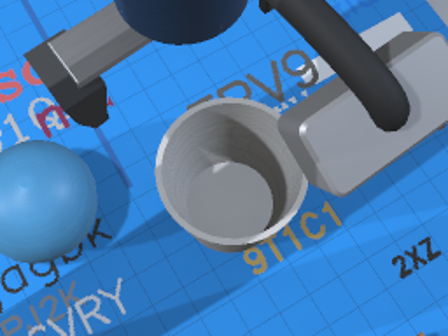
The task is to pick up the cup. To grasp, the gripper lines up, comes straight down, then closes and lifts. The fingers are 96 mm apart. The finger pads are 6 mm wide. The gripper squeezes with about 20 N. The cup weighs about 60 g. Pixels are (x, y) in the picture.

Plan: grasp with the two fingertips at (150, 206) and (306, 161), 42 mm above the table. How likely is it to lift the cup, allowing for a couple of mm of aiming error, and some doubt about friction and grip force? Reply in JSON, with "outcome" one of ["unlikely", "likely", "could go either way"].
{"outcome": "likely"}
